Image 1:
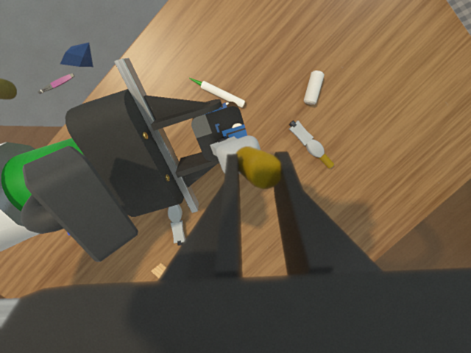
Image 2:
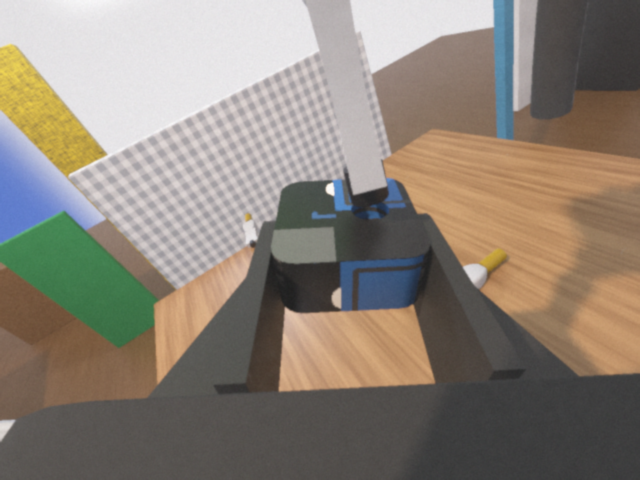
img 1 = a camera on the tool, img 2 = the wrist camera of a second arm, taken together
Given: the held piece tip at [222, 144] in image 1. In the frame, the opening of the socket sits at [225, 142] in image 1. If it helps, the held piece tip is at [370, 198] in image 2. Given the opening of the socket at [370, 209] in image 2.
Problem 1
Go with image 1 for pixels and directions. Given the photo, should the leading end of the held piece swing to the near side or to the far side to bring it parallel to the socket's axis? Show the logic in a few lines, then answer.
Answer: Leading end at [222, 144]
50 mm back along its center line: [237, 154]
If it were straight, that would be at [227, 180]
The difference has a component of 22.4 px to the near side
At about 1.75 px/mm, that's 22.4 / 1.75 = 12.8 mm
Its rear end leans asin(12.8 / 50) = 15° that way, so its leading end points to the far side
=> Near side
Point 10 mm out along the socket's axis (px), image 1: [226, 147]
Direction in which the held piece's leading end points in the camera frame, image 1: [-0.23, -0.23, 0.95]
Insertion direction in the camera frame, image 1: [-0.12, -0.49, 0.87]
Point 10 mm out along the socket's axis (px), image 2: [372, 172]
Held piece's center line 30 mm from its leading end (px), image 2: [338, 56]
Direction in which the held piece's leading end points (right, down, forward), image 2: [0.27, 0.85, 0.45]
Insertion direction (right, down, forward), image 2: [0.04, 0.78, 0.62]
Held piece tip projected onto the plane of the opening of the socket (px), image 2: [369, 213]
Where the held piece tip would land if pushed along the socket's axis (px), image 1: [222, 142]
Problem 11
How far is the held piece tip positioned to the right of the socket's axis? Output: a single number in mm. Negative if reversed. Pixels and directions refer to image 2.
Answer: -0.1
